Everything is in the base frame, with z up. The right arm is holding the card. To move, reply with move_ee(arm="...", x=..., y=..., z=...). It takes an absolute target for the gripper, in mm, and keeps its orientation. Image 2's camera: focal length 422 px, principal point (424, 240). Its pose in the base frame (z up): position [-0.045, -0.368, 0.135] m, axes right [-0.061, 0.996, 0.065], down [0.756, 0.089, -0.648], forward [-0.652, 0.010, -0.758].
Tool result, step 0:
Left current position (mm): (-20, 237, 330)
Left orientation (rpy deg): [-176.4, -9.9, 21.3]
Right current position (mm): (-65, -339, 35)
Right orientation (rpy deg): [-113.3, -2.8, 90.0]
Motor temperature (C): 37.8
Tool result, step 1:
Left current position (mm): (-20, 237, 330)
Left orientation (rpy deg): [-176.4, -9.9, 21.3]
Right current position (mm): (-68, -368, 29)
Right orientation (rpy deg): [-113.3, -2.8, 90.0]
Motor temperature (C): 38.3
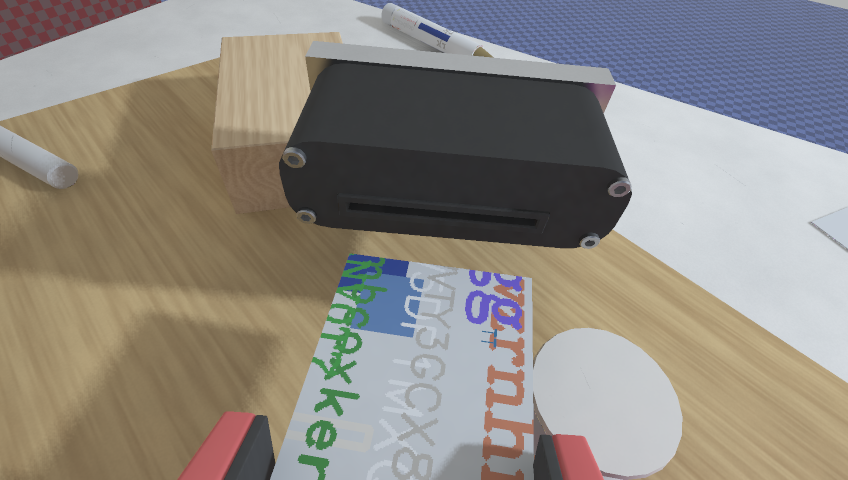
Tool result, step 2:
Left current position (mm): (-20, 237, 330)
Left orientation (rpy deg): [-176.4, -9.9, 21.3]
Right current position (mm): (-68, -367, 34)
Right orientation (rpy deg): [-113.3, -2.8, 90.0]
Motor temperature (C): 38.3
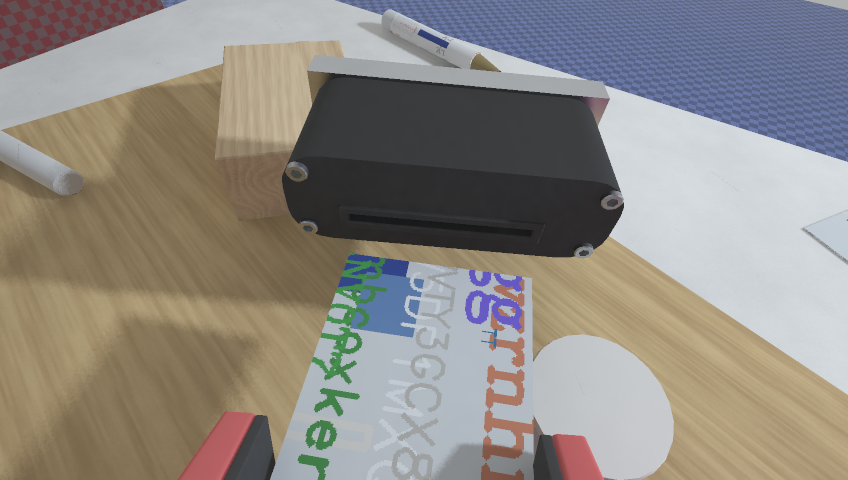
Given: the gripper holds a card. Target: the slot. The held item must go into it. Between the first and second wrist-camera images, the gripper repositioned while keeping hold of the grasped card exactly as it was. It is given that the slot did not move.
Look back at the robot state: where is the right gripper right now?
(-68, -367, 34)
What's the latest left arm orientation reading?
[-176.4, -9.9, 21.3]
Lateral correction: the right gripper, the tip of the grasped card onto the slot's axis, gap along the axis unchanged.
move_ee(arm="right", x=-68, y=-367, z=39)
